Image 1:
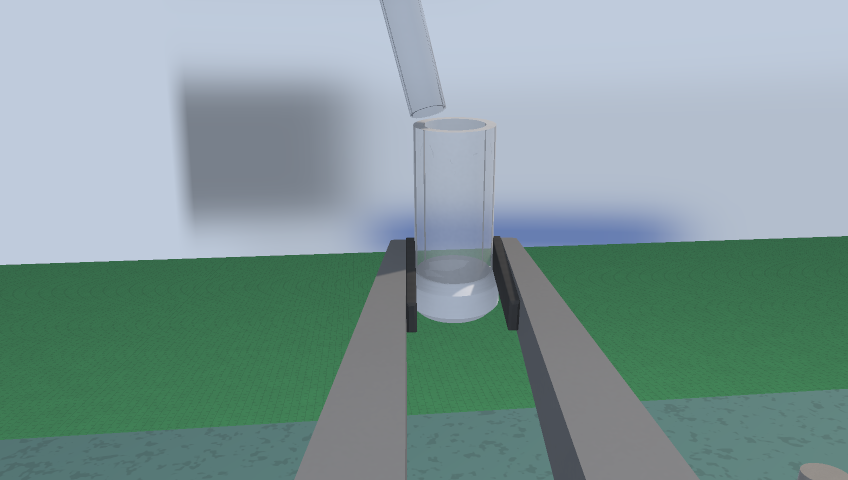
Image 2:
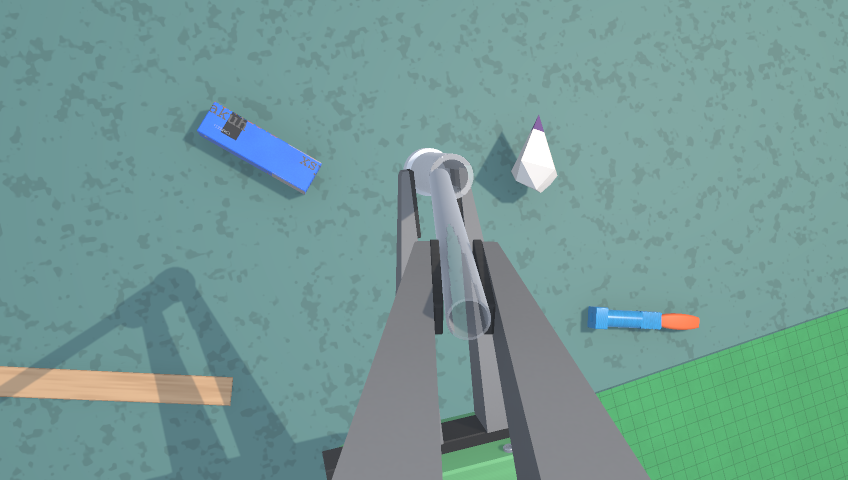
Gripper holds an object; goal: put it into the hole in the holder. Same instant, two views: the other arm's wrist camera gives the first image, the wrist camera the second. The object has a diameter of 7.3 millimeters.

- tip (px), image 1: (428, 111)
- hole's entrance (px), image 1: (454, 124)
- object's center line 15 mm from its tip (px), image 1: (408, 34)
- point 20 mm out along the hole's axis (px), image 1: (455, 17)
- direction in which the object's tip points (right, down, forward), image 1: [0.24, 0.87, 0.43]
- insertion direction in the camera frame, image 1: [0.01, 0.94, 0.35]
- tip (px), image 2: (439, 178)
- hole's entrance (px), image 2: (451, 176)
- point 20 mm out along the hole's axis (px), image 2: (468, 180)
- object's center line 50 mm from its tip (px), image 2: (446, 210)
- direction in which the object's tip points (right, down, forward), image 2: [-0.01, -0.27, 0.96]
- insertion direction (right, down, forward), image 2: [-0.24, -0.15, 0.96]
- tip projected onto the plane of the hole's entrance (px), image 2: (437, 178)
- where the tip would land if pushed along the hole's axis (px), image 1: (428, 124)
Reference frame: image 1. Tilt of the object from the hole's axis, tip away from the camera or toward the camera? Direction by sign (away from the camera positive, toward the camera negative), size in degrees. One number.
6
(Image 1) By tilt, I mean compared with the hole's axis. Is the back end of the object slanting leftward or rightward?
It slants leftward.
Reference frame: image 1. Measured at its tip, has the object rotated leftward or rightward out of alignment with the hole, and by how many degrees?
Rightward, 13°
